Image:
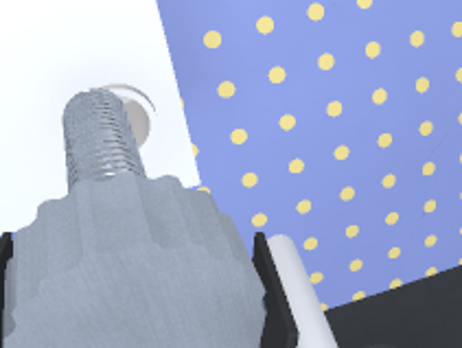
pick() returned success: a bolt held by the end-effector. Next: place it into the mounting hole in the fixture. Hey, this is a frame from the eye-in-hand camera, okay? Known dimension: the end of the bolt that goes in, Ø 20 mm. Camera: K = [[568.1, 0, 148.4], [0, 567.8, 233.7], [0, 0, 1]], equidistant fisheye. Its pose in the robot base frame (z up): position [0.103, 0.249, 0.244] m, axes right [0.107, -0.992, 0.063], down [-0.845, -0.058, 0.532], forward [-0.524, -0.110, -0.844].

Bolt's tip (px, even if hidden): (94, 116)
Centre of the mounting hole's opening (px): (117, 126)
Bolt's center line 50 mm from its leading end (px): (112, 211)
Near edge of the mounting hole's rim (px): (118, 95)
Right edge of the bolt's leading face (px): (123, 115)
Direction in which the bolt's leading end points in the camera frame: [-0.17, -0.61, 0.77]
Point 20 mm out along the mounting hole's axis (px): (118, 152)
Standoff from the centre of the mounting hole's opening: 3.2 mm
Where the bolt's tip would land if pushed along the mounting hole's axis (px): (94, 112)
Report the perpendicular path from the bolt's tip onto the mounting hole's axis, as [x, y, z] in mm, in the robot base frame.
[-4.0, -7.4, 0.0]
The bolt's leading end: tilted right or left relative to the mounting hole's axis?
Left
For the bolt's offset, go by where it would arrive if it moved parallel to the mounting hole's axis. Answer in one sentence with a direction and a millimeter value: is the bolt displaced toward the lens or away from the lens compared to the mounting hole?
It is displaced 4.5 mm toward the lens.
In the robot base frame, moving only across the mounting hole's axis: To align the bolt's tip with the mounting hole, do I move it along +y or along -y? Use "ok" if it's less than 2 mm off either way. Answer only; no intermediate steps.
-y
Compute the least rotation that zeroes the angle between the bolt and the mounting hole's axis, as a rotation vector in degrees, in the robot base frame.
[-7, 5, 0]
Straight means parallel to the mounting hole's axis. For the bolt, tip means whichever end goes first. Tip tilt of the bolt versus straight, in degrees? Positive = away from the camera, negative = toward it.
-6°
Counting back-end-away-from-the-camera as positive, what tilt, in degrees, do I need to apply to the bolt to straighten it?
-6 degrees
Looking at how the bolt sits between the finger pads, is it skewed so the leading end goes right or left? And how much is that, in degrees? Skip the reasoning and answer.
Left, 10 degrees
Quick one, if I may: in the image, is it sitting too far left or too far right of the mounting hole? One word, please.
left
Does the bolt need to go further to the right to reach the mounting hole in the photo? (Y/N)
Y
